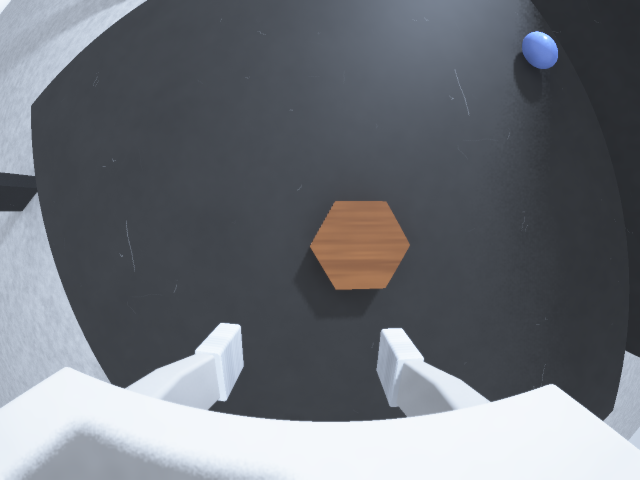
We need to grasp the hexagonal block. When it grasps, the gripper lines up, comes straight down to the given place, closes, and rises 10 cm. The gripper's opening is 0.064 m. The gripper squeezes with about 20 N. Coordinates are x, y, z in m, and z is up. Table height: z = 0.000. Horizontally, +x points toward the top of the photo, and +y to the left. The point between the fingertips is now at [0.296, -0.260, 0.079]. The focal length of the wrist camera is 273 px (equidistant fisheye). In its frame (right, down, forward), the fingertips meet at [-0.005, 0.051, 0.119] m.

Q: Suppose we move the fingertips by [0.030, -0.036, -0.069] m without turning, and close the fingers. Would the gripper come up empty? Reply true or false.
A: true

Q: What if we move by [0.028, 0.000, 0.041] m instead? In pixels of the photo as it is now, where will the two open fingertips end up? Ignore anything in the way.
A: [201, 322] and [411, 329]

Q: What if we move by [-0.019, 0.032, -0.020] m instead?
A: [203, 356] and [312, 365]

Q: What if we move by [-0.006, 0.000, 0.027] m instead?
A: [226, 389] and [390, 394]

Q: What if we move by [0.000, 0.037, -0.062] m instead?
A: [216, 304] and [306, 309]
